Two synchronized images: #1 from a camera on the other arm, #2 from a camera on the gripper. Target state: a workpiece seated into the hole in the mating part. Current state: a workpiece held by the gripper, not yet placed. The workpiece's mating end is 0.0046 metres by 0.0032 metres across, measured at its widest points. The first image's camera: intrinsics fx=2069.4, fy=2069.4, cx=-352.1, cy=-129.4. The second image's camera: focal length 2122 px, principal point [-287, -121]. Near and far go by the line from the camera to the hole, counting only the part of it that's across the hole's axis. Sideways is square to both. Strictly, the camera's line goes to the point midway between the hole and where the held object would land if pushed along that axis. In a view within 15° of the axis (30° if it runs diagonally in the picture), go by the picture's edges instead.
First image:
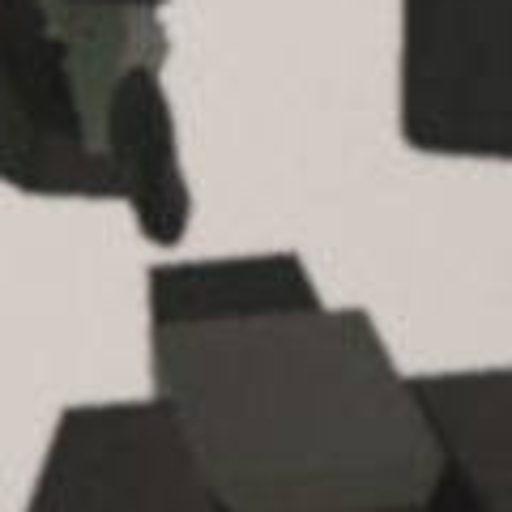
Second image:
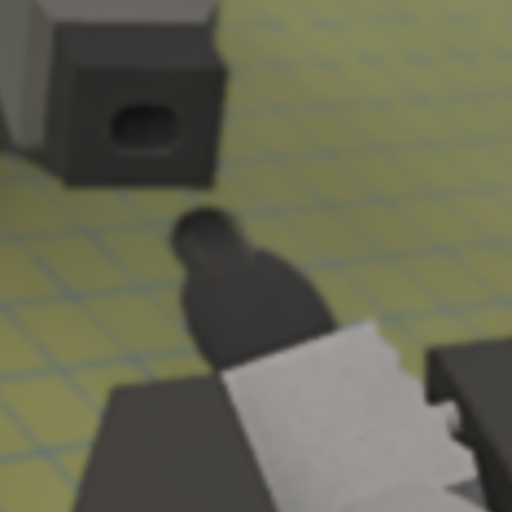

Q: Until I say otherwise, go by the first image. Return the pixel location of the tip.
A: [170, 230]

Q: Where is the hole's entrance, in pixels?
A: [224, 331]

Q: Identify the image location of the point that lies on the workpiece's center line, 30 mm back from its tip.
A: [105, 22]

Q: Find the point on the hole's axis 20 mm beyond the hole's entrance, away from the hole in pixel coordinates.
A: [159, 172]

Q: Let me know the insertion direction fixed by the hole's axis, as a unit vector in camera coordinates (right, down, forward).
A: [-0.03, 0.35, -0.94]

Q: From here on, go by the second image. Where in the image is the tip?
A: [197, 222]

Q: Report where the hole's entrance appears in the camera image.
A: [145, 129]

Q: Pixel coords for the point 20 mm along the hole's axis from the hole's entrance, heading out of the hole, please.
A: [223, 285]

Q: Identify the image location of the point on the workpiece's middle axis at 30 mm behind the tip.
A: [374, 507]

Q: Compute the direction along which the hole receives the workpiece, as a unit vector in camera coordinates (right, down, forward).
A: [-0.03, -0.34, 0.94]

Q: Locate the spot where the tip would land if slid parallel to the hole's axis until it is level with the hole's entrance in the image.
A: [158, 144]

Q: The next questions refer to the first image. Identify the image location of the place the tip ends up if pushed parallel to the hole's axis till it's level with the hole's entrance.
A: [205, 319]

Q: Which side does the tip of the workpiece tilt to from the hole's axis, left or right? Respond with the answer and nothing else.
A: left

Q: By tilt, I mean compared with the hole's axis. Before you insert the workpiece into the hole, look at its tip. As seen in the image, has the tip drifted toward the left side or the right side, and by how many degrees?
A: The left side, 2 degrees

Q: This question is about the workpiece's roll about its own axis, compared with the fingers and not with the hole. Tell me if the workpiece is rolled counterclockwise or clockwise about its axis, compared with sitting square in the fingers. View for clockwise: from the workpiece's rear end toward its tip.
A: counterclockwise

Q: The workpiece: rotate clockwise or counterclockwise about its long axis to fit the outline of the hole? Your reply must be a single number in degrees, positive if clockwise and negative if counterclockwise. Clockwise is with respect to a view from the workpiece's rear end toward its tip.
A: 22

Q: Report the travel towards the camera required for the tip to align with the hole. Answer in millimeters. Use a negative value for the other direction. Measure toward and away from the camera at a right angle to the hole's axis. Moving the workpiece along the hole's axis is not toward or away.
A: -1

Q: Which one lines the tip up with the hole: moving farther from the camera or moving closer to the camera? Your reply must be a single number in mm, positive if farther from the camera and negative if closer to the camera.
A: 1

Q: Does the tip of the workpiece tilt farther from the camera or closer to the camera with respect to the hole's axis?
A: farther
